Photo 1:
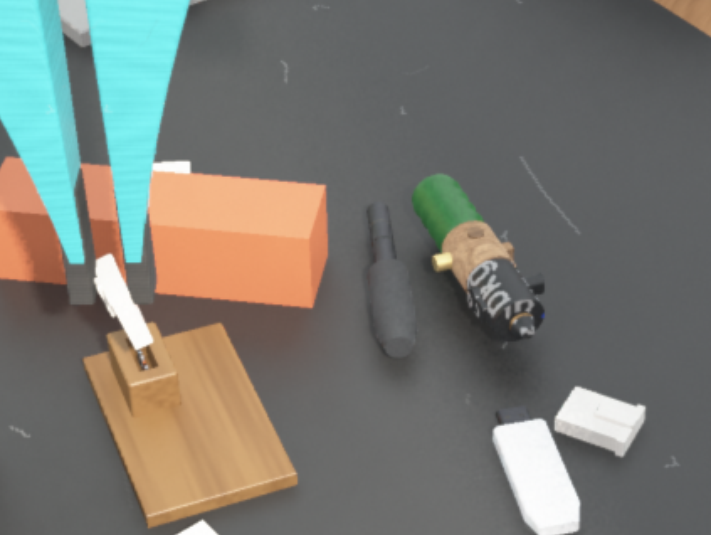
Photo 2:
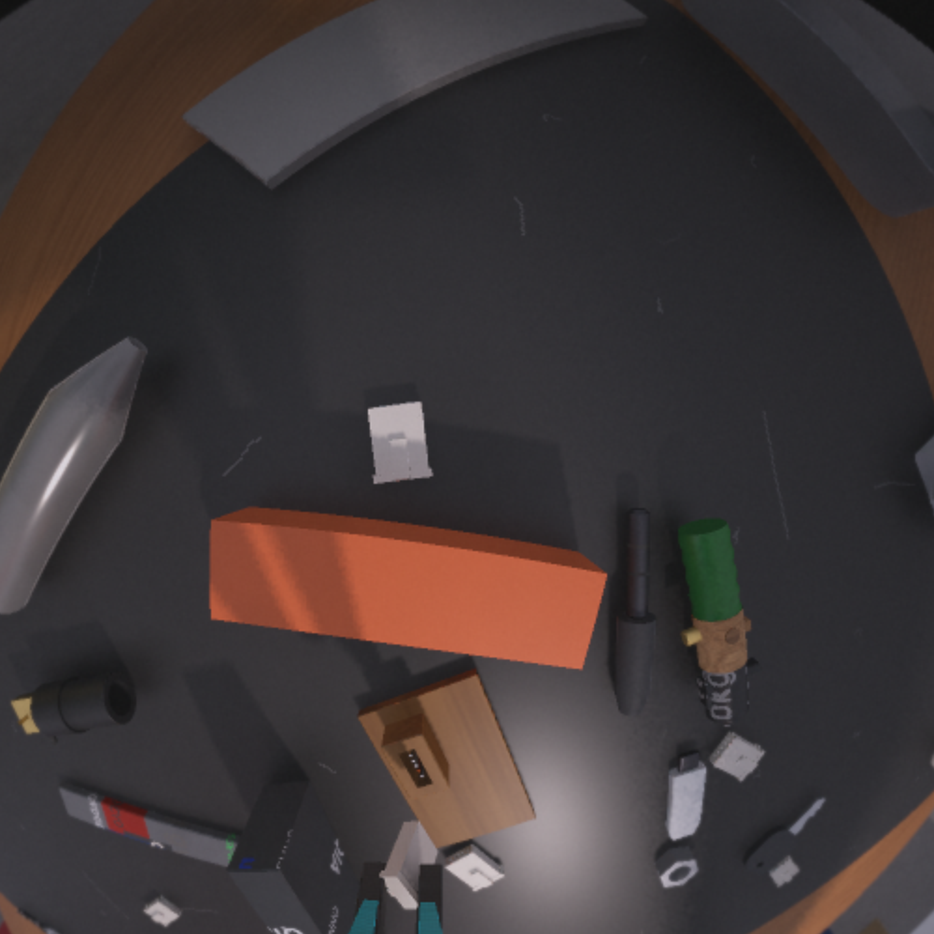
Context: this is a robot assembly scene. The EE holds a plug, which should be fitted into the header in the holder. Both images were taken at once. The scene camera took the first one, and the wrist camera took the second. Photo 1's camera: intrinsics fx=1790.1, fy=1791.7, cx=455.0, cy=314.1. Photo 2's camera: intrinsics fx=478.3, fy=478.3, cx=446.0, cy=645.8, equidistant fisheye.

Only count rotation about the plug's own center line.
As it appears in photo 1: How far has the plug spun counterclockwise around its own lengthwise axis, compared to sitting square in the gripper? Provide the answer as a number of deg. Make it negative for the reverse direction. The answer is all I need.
+22

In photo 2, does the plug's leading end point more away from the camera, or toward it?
Away

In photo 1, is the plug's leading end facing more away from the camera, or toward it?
Away
